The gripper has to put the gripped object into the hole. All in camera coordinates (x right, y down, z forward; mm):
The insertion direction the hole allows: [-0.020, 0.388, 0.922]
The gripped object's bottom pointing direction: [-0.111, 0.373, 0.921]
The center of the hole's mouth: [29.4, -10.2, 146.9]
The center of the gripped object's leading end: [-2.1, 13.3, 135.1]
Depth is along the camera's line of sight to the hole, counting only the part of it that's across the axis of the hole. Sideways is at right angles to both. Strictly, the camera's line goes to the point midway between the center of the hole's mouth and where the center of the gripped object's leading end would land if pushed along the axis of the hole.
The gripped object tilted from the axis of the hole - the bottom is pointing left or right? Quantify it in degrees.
5 degrees left
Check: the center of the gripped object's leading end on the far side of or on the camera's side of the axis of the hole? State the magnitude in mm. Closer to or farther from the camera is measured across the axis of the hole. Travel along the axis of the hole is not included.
34 mm to the camera's side
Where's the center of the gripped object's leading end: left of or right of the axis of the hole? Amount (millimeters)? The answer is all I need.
23 mm left
